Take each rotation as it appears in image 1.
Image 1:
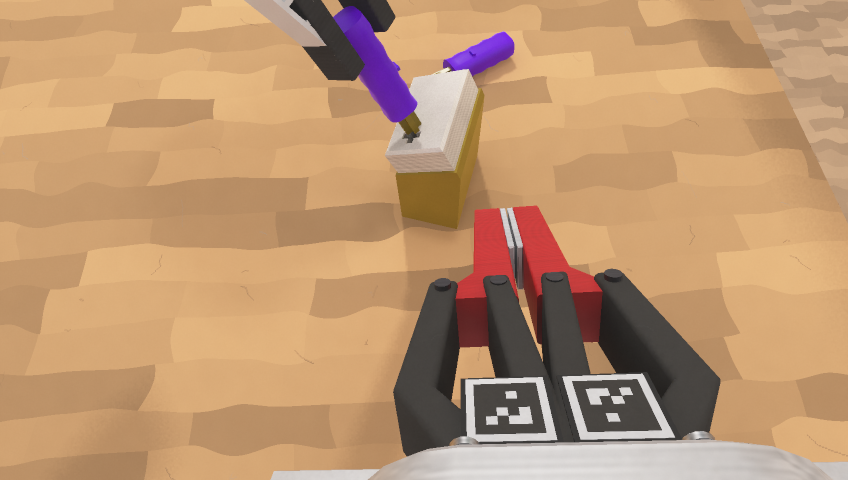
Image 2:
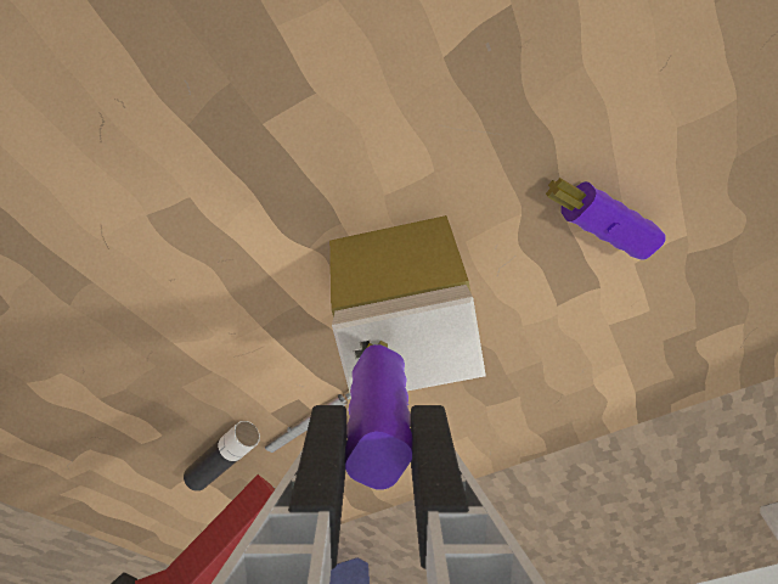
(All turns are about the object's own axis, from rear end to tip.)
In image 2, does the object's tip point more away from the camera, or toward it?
away
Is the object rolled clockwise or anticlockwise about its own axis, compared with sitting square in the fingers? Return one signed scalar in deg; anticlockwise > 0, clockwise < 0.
-29
